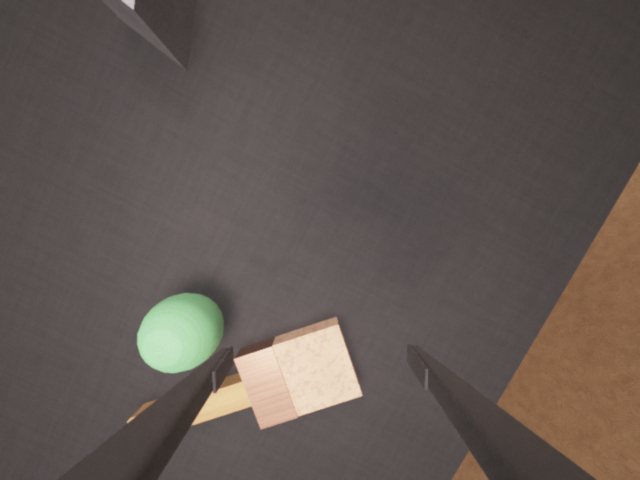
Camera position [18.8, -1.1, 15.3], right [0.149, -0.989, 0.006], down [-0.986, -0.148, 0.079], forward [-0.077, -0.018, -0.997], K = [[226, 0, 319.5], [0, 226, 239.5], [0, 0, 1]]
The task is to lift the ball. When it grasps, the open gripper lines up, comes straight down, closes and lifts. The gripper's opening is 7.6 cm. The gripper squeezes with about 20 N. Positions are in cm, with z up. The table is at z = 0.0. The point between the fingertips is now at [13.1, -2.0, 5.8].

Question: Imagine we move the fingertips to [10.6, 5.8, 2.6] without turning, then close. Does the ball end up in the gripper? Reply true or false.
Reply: true
